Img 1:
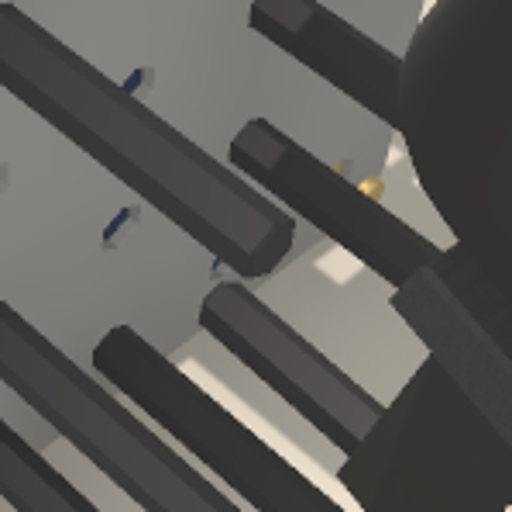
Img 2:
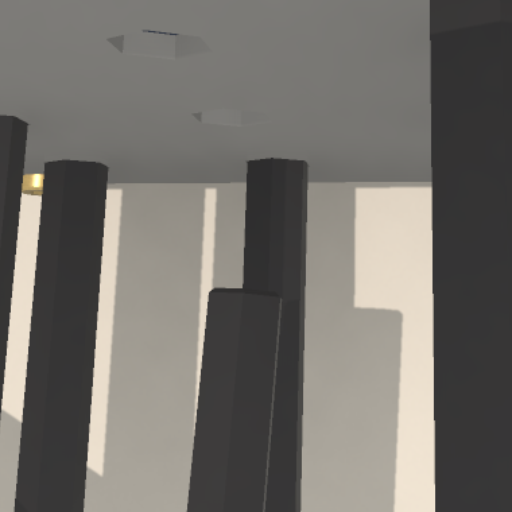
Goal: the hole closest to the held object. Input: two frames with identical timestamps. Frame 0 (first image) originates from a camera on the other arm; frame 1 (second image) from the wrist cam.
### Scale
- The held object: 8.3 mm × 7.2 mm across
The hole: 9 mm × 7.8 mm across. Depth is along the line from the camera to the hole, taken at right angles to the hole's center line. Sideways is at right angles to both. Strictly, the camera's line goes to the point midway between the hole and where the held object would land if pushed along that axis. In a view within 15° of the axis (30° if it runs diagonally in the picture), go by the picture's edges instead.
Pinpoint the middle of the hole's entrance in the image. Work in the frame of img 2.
(232, 118)
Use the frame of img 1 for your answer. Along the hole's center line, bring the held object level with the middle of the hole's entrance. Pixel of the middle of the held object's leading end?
(129, 229)
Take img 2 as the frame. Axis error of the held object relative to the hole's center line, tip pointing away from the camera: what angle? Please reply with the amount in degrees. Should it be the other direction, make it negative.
1
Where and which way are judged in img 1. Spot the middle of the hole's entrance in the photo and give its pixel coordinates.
(121, 228)
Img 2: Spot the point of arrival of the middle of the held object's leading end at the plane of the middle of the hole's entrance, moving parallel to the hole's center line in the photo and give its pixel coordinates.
(252, 121)
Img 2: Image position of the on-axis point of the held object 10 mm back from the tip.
(237, 393)
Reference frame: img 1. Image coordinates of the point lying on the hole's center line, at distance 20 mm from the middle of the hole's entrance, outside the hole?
(220, 308)
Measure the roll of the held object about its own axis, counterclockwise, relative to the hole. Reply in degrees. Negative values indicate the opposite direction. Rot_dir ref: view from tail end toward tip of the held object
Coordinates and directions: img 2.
-7
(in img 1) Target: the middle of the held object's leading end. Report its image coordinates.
(216, 300)
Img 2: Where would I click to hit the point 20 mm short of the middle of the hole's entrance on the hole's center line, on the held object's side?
(224, 313)
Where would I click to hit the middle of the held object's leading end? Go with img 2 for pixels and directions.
(246, 291)
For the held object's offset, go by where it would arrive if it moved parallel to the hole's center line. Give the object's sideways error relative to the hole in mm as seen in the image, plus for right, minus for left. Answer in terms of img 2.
+2.2 mm
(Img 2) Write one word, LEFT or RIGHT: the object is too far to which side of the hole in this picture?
RIGHT
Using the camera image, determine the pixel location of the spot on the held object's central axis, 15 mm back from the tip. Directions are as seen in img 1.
(290, 365)
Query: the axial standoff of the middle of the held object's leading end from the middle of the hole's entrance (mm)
17.7
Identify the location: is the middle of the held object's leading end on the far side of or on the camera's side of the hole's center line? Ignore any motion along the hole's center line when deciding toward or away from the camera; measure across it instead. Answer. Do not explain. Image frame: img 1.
far side
